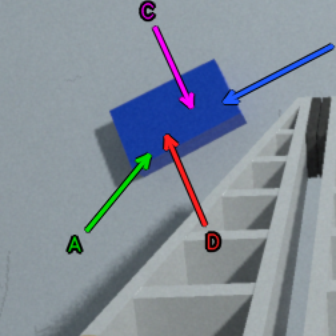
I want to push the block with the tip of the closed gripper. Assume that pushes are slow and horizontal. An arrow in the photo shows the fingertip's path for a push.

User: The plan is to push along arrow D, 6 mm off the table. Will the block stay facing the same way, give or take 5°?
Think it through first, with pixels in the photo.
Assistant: The push goes from (204, 224) to (166, 136).
In the photo, it goes mostly up.
The center of mass is at (179, 117).
The push's line passes left of the center of mass.
Pushing up, left of the center of mass, turns it clockwise.
Answer: No.
